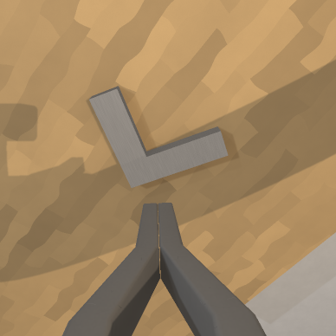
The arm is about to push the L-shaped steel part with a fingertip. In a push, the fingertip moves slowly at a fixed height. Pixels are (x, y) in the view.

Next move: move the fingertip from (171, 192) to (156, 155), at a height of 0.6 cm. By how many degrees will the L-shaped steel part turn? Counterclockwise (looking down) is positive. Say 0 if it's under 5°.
0
